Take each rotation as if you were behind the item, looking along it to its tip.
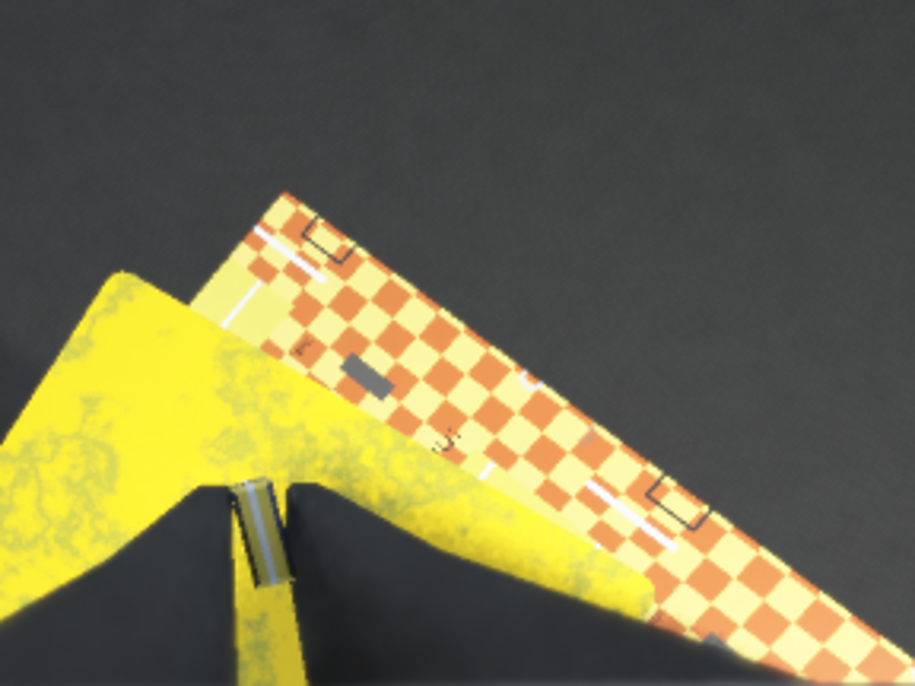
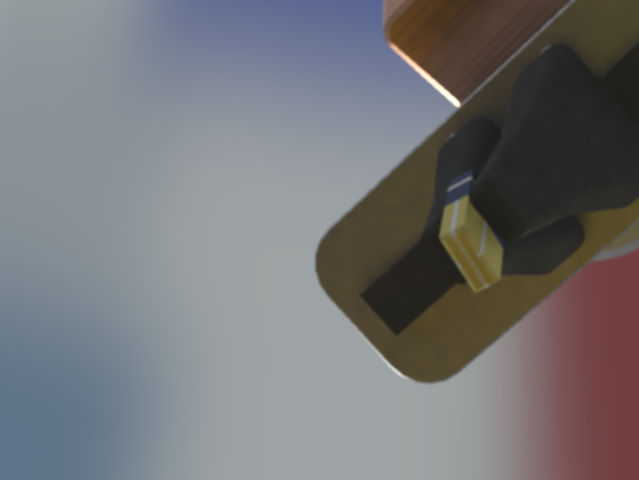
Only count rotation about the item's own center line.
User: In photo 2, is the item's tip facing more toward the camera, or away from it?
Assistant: toward

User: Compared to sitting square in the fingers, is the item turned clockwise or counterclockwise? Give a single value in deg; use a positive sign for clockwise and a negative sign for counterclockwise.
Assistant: -14
